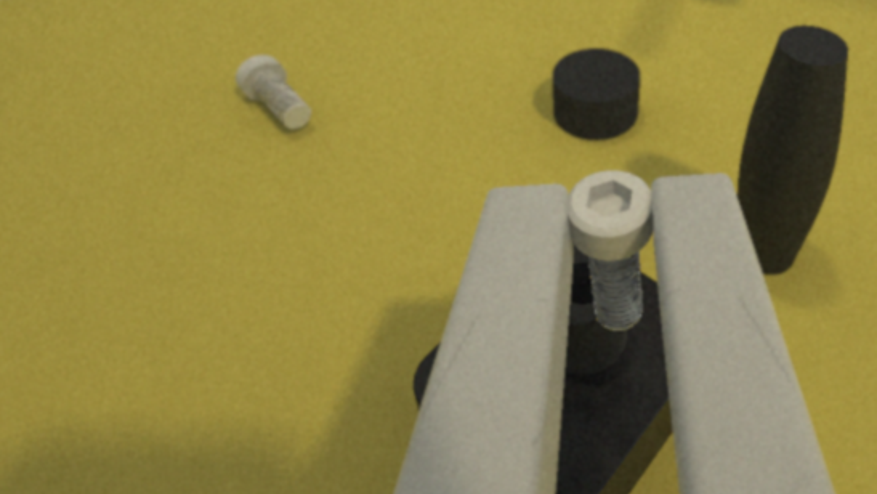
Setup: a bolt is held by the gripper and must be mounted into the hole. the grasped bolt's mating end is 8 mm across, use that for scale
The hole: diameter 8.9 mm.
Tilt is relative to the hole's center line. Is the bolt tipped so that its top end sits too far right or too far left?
left

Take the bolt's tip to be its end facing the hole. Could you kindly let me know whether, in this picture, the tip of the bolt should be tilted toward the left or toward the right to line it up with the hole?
The tip should be tilted toward the left.

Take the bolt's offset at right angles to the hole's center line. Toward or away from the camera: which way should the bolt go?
Away from the camera

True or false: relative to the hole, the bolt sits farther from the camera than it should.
False

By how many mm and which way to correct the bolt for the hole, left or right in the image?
6 mm left

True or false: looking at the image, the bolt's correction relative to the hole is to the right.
False
